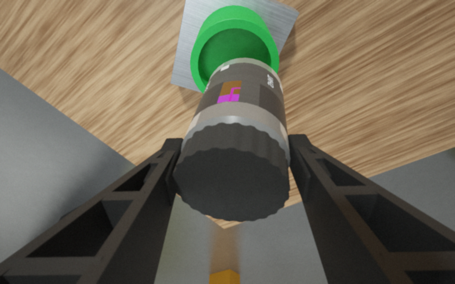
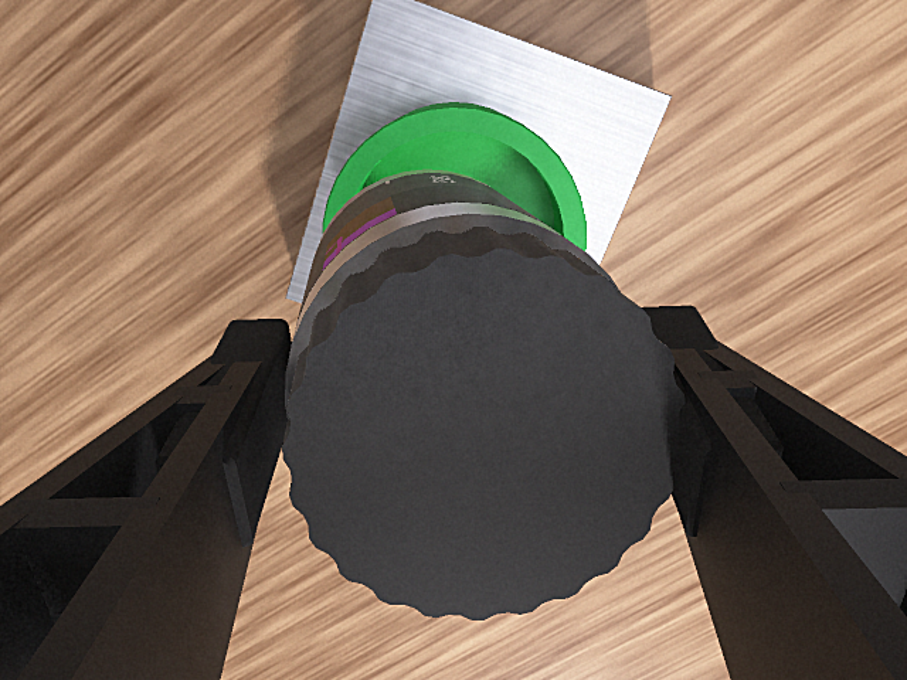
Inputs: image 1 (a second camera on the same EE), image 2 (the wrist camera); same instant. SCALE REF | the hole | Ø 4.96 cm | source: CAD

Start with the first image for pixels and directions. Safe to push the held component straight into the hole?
No. Tilt the held component's back end 7° right, pivoting on its leading end. Shift the held component 5 mm left. Then slide it straight in.
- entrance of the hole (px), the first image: (234,68)
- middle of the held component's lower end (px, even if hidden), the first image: (244,93)
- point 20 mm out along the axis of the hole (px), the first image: (235,81)
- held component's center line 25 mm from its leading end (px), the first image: (240,119)
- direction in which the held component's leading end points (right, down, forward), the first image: [0.13, -0.66, 0.74]
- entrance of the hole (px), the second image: (454,244)
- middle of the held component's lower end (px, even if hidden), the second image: (427,285)
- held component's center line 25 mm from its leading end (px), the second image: (442,325)
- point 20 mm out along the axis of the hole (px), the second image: (454,264)
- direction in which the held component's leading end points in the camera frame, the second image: [-0.10, -0.31, 0.95]
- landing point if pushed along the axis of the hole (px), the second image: (432,244)
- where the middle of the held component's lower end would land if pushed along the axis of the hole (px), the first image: (241,68)
